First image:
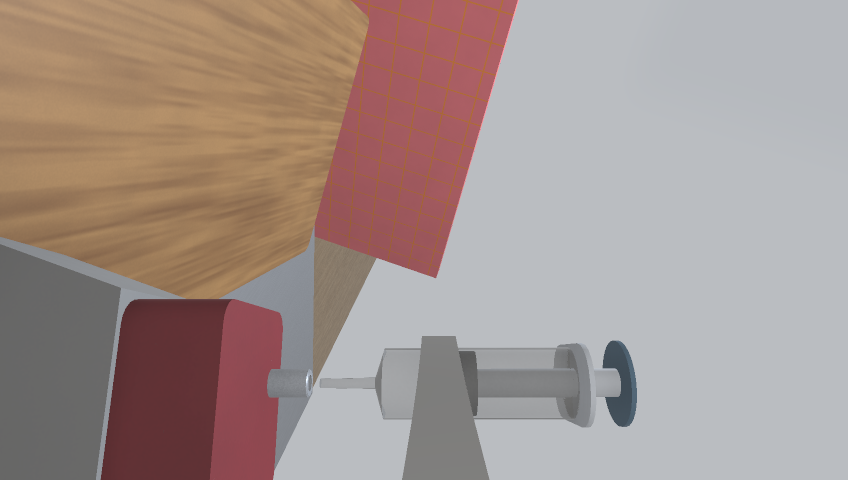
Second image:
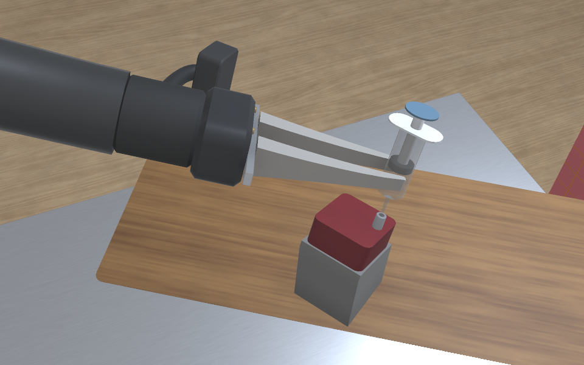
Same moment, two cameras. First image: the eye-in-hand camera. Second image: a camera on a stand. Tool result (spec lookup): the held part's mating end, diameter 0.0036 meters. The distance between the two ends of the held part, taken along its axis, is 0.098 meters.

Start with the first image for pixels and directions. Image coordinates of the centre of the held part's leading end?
(320, 383)

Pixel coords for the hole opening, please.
(310, 383)

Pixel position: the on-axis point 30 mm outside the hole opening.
(402, 383)

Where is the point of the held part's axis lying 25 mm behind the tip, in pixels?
(397, 383)

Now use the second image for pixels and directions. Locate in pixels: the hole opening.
(381, 215)

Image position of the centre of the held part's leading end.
(382, 211)

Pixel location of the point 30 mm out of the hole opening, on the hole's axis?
(393, 185)

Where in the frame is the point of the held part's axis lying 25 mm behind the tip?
(392, 187)

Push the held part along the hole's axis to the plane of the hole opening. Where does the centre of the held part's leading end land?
(381, 214)

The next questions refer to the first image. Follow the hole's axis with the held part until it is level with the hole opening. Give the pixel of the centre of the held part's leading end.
(310, 383)
